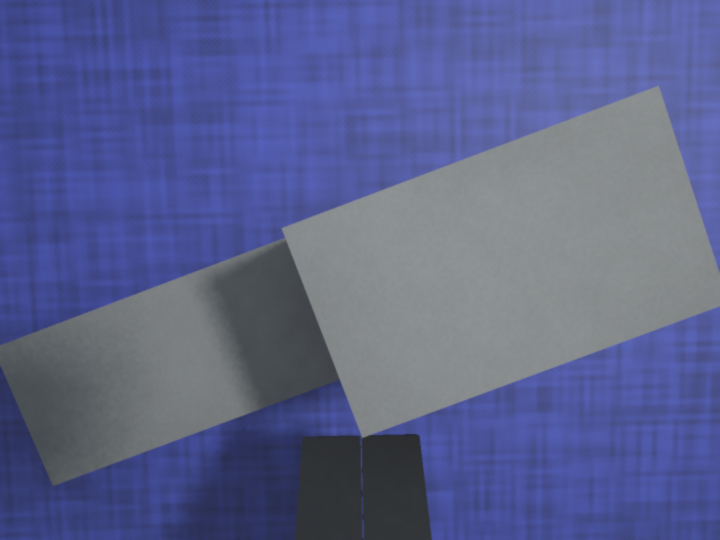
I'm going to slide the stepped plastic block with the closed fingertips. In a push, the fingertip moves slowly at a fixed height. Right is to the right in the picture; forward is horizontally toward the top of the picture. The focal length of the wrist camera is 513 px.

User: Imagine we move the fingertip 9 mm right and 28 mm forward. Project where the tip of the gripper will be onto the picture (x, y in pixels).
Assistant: [404, 337]

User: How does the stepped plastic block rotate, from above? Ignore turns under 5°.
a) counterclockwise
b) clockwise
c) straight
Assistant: c

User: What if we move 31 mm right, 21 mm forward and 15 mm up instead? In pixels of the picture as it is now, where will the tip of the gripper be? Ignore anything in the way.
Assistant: [519, 391]

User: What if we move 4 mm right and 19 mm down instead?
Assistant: [377, 431]
